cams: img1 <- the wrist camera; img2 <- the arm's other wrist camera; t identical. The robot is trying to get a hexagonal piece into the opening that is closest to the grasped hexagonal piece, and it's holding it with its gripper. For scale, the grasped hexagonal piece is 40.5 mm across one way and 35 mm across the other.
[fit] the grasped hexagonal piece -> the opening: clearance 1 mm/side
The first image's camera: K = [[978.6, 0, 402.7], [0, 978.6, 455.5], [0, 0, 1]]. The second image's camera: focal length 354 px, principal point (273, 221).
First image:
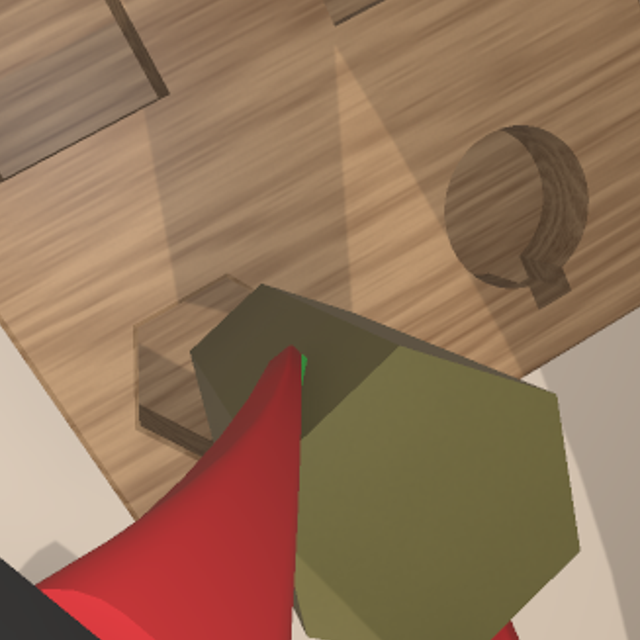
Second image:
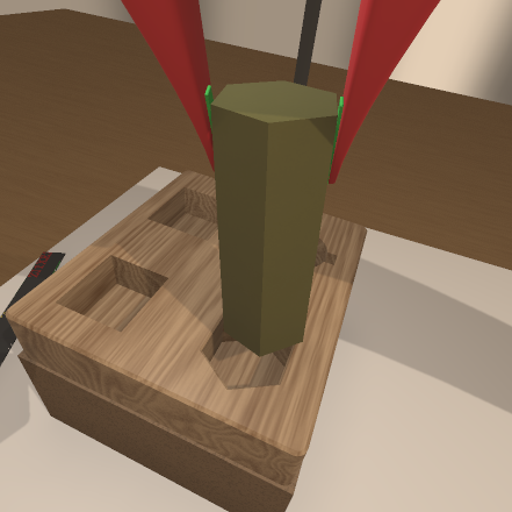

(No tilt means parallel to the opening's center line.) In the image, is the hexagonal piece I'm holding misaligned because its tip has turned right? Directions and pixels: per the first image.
Yes
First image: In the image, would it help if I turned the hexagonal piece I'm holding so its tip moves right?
No
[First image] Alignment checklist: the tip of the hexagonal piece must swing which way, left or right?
left
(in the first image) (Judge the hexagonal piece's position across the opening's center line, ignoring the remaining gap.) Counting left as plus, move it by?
10.3 mm
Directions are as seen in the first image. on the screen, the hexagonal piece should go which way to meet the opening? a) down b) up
a
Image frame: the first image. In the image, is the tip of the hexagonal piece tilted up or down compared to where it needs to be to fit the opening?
down
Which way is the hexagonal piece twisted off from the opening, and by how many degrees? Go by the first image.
Counterclockwise, 13.8°
